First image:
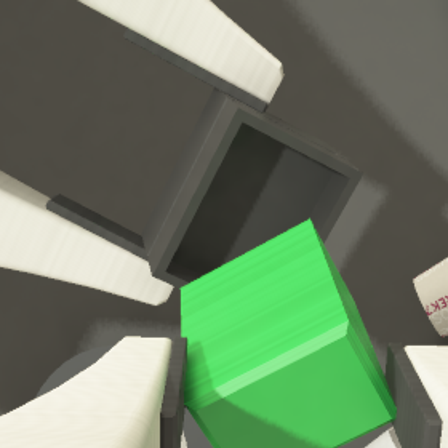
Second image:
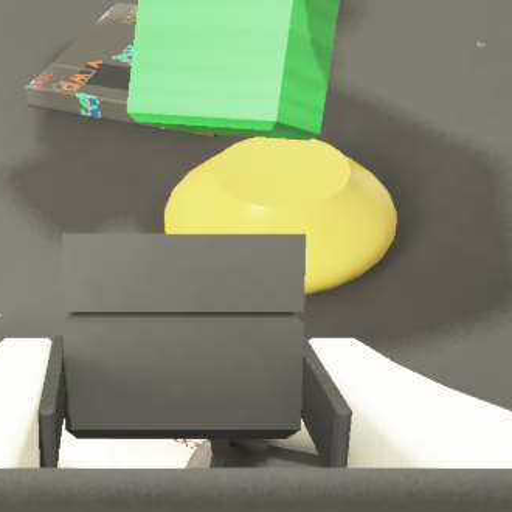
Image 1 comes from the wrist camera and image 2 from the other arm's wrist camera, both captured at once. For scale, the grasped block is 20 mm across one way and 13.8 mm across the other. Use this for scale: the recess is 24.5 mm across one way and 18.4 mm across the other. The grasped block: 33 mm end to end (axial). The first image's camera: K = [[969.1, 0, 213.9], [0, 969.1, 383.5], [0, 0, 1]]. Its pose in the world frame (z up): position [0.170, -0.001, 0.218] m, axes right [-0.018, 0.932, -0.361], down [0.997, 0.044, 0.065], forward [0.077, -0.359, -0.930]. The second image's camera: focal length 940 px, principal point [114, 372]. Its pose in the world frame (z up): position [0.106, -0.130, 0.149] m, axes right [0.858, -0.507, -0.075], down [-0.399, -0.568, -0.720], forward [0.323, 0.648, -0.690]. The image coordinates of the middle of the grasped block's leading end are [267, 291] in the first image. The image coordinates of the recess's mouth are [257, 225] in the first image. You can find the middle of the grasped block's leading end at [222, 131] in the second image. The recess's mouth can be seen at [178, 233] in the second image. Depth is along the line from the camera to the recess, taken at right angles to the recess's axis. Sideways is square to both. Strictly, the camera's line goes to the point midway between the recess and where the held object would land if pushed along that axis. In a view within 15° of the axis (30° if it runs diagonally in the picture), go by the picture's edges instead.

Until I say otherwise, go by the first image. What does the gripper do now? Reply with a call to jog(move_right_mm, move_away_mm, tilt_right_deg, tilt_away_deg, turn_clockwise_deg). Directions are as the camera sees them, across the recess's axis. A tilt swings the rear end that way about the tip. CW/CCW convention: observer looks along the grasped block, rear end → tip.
jog(3.6, -4.7, 7, -1, -33)
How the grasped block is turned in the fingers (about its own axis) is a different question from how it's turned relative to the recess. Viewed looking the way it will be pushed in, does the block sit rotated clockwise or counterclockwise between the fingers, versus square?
counterclockwise
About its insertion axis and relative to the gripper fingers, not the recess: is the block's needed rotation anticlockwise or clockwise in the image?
clockwise
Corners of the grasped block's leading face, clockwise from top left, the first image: [189, 287], [305, 225], [343, 295], [230, 353]
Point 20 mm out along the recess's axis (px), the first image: [284, 267]
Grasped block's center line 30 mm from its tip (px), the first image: [291, 400]
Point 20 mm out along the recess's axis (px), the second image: [179, 66]
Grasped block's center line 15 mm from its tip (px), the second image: [239, 4]
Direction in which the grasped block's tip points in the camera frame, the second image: [-0.11, 0.98, 0.19]
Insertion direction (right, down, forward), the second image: [0.00, 0.99, 0.14]
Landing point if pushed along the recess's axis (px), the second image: [221, 233]
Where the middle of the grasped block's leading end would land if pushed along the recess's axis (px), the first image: [251, 263]
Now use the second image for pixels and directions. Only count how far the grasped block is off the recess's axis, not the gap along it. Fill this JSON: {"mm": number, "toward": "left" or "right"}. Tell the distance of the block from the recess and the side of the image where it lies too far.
{"mm": 5.3, "toward": "right"}
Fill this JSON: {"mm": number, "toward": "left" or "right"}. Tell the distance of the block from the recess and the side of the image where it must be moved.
{"mm": 5.3, "toward": "left"}
